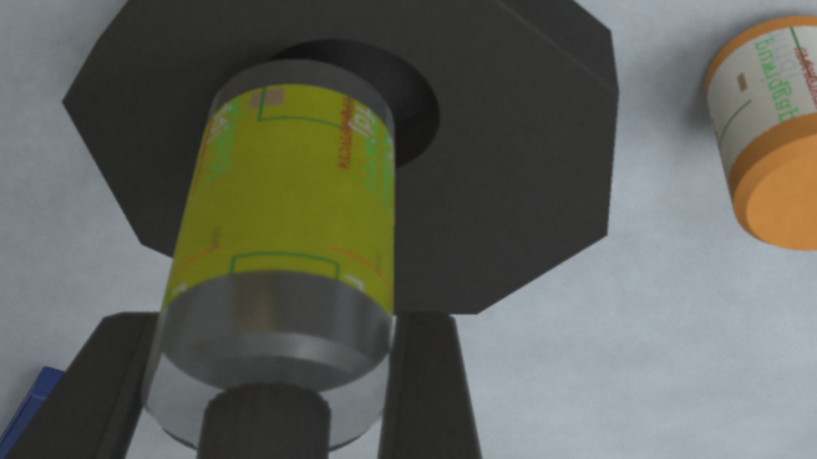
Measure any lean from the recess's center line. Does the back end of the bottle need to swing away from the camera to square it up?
Yes

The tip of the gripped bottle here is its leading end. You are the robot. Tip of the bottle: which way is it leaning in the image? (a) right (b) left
b

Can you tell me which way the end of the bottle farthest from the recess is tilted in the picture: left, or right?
Right

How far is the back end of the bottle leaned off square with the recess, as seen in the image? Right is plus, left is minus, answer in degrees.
5°

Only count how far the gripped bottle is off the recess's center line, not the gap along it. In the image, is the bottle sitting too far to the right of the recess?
No

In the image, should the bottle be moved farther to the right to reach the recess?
Yes

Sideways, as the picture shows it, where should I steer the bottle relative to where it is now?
Further right
